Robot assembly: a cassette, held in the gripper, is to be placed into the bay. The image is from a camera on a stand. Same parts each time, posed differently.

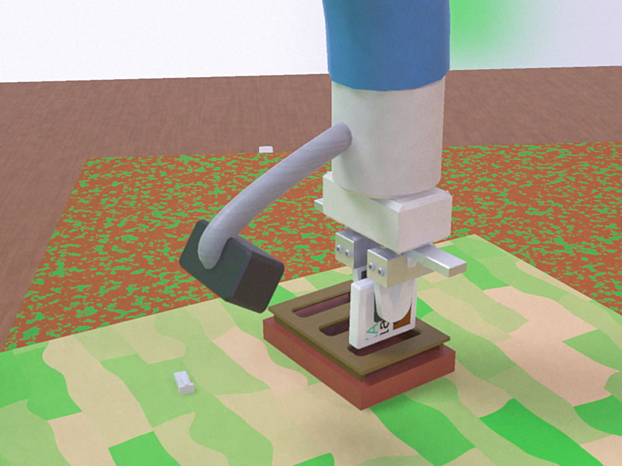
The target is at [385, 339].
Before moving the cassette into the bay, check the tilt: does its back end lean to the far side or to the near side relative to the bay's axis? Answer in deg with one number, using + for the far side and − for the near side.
-2
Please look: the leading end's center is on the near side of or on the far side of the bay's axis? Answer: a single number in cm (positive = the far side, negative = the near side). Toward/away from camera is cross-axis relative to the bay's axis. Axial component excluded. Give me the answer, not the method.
-0.05
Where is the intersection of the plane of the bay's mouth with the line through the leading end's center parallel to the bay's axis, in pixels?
[382, 340]
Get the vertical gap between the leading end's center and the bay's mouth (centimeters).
0.25 cm

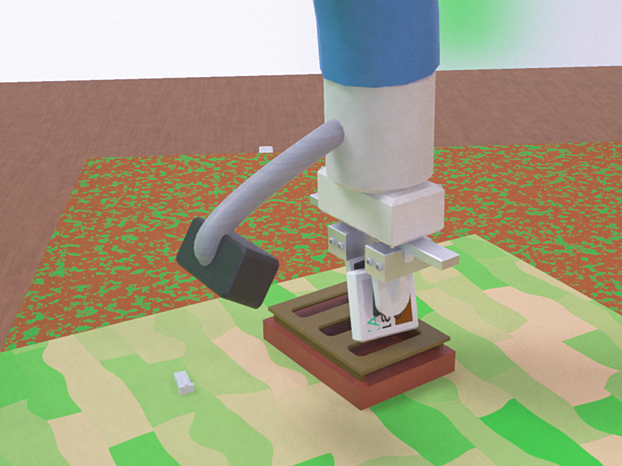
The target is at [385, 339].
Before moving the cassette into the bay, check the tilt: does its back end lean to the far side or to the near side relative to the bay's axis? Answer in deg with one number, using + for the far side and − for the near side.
17
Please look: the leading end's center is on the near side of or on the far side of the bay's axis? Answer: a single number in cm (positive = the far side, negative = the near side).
0.00
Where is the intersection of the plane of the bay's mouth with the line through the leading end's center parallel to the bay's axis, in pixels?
[386, 339]
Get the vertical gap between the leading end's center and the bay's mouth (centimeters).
0.37 cm

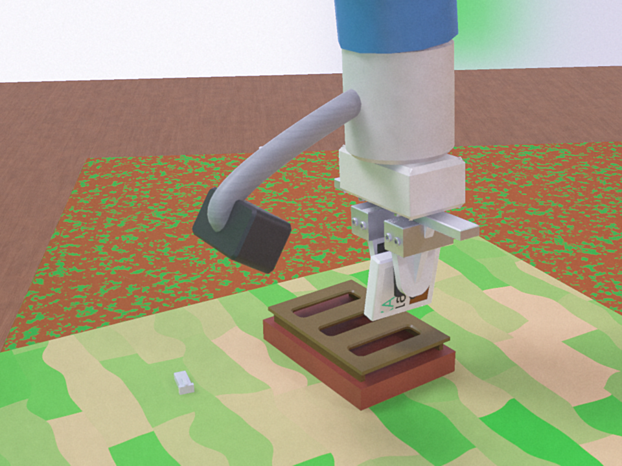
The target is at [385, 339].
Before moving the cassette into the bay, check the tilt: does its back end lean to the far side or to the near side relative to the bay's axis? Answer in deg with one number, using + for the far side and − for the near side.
-6
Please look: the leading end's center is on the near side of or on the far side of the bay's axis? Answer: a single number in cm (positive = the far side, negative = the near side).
0.54
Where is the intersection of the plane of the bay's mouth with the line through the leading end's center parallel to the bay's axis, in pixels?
[397, 335]
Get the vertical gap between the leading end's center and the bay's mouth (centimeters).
1.74 cm

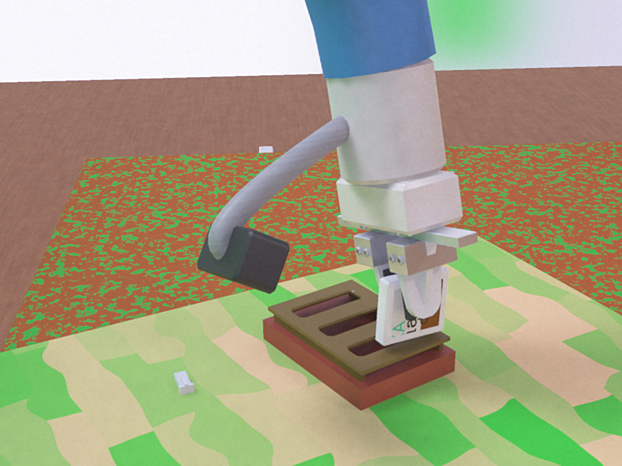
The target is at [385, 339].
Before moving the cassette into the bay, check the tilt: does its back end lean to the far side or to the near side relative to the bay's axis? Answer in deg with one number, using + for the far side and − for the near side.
1
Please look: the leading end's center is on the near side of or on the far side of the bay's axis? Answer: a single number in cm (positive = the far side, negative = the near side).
-0.01
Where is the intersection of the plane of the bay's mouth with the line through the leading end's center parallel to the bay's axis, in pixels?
[409, 340]
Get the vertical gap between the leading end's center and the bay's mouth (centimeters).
0.32 cm

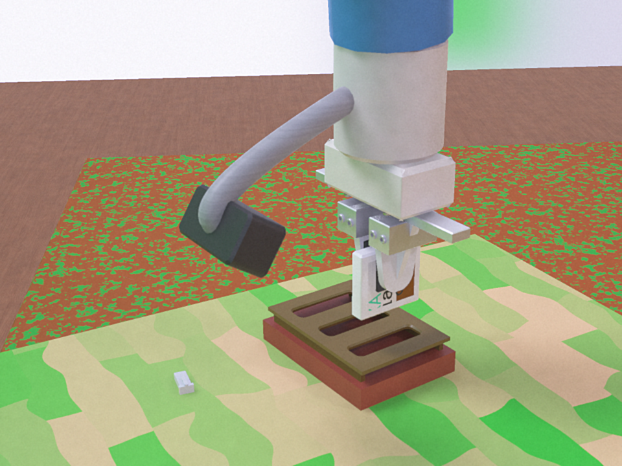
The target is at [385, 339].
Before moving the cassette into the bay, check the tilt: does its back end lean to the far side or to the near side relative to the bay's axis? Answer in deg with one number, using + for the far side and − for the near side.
0
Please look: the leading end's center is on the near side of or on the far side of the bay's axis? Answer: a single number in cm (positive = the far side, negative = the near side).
0.00
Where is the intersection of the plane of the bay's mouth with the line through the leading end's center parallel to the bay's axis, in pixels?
[385, 339]
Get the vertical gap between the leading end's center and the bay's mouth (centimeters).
2.09 cm

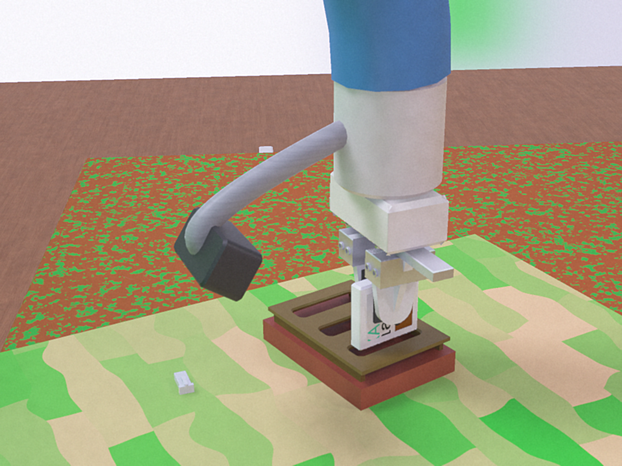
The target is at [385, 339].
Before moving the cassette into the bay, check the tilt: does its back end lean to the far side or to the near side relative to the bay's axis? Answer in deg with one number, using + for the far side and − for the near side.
0
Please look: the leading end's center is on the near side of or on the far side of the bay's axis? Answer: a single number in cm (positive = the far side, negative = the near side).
-0.03
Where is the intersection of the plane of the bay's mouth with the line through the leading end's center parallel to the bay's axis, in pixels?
[384, 340]
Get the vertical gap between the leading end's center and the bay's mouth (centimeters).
0.14 cm

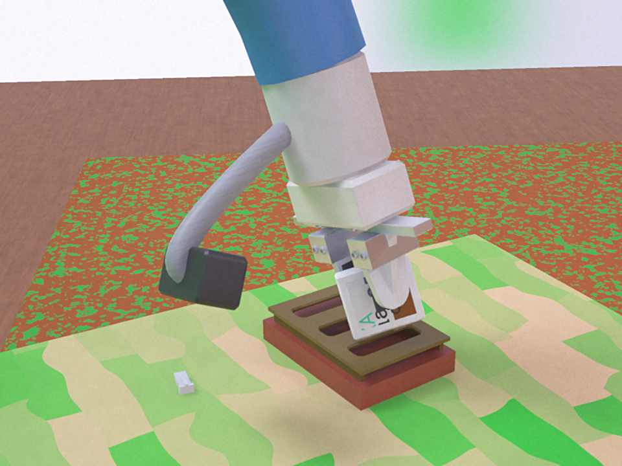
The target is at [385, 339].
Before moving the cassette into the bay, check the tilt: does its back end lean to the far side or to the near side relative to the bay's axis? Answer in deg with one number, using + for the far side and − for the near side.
7
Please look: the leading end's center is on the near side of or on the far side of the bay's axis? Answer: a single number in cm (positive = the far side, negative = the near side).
-0.13
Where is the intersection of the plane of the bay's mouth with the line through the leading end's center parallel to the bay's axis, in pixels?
[389, 341]
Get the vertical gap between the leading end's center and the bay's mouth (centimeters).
0.88 cm

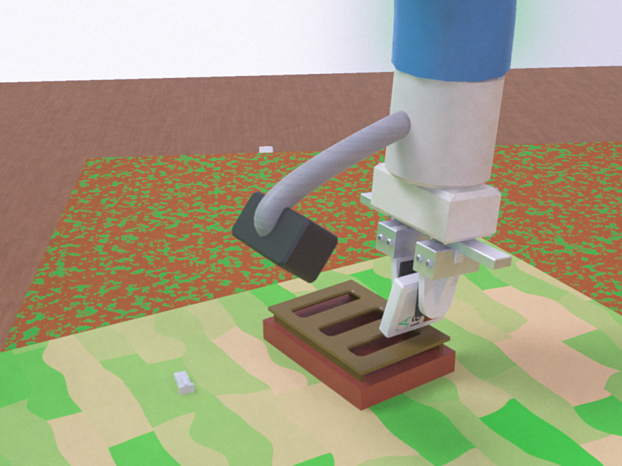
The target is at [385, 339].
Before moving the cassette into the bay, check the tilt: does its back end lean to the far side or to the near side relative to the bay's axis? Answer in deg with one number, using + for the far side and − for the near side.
-12
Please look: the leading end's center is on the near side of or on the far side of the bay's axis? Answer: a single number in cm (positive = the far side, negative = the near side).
1.53
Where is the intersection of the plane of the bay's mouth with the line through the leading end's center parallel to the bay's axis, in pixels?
[410, 328]
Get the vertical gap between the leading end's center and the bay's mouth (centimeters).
0.18 cm
